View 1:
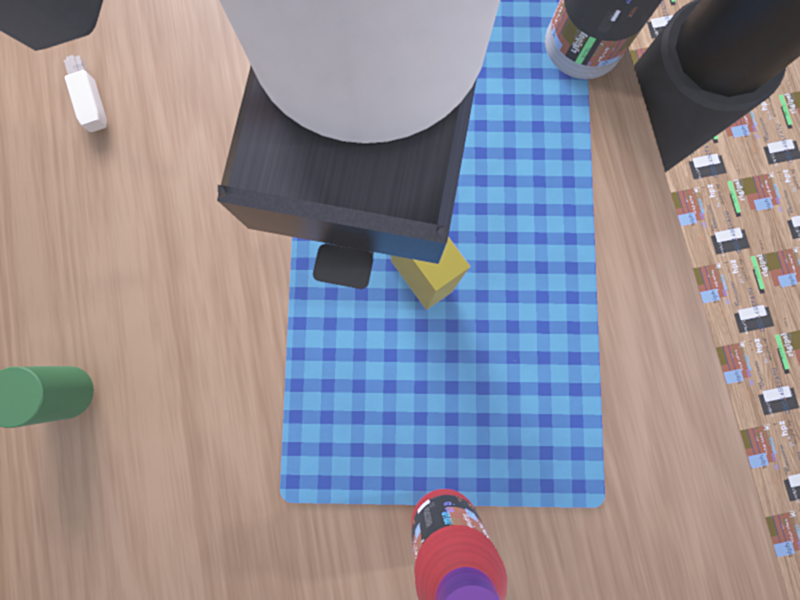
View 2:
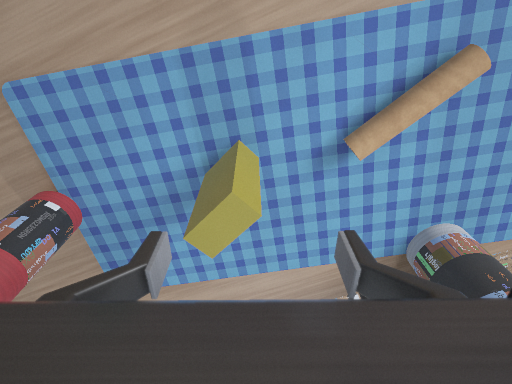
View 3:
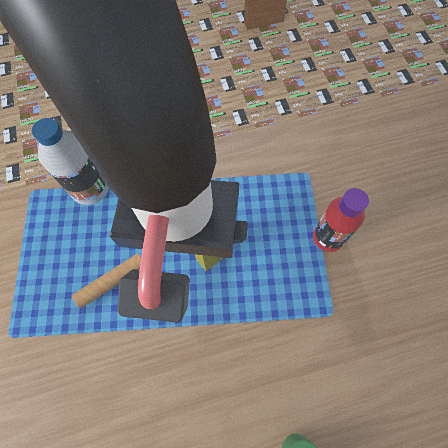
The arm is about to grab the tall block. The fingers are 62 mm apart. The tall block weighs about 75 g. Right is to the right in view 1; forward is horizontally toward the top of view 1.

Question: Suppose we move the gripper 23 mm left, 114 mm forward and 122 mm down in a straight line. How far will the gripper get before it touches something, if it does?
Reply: About 161 mm
